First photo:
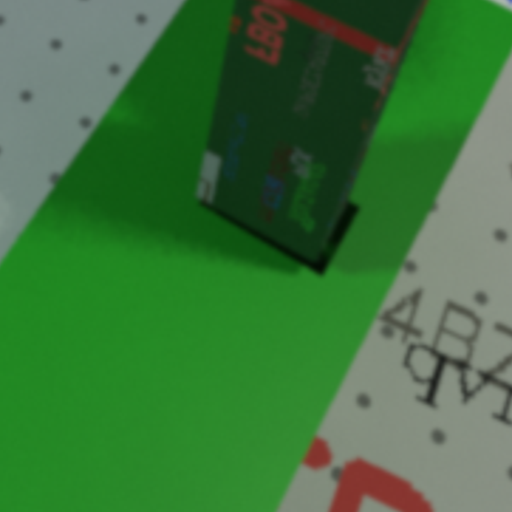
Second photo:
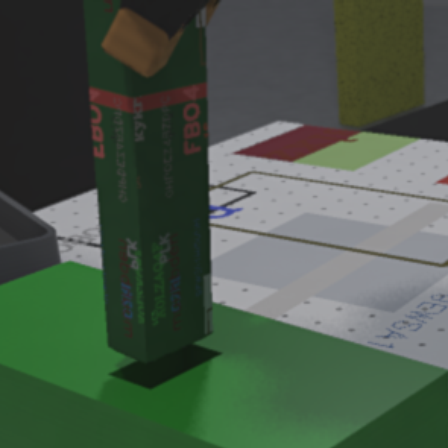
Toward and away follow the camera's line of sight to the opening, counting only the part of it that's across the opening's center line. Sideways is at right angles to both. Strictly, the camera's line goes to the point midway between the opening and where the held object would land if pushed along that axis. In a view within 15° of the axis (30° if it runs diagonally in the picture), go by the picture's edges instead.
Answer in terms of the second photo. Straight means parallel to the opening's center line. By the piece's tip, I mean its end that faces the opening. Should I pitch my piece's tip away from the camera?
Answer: No.
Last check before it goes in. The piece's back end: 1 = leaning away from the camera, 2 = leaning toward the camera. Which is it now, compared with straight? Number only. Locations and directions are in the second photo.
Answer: 2
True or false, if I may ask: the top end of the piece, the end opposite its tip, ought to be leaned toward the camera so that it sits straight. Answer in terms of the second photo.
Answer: False
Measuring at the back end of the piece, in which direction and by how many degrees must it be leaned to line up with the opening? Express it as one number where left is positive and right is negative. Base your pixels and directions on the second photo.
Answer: +4°
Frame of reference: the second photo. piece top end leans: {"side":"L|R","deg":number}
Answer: {"side":"R","deg":4}
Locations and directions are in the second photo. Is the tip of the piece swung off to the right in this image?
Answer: No.
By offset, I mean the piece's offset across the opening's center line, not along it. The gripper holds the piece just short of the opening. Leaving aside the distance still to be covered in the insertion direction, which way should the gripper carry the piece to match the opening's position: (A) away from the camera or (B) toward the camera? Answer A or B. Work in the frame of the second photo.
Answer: B
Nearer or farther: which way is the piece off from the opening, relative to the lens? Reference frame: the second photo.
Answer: Farther
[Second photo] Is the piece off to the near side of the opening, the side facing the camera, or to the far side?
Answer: far
